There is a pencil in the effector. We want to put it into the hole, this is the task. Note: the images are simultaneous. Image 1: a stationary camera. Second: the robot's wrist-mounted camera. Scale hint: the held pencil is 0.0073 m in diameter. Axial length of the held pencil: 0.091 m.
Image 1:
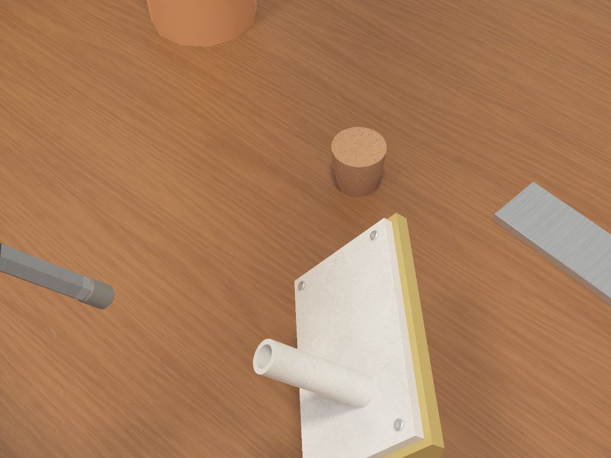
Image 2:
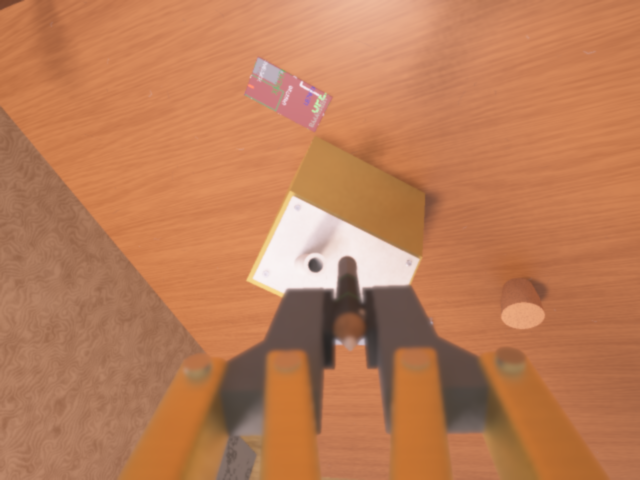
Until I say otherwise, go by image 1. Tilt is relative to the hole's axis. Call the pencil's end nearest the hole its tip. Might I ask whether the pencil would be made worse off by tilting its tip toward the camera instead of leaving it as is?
No
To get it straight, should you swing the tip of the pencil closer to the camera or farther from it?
closer
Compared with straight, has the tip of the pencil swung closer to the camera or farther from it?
farther
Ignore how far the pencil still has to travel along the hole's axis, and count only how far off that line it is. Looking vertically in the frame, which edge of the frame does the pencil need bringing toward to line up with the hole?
The bottom edge
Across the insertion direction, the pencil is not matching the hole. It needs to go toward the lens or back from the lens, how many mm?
Toward the lens, 3.1 mm.
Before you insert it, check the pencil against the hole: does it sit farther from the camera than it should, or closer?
Farther
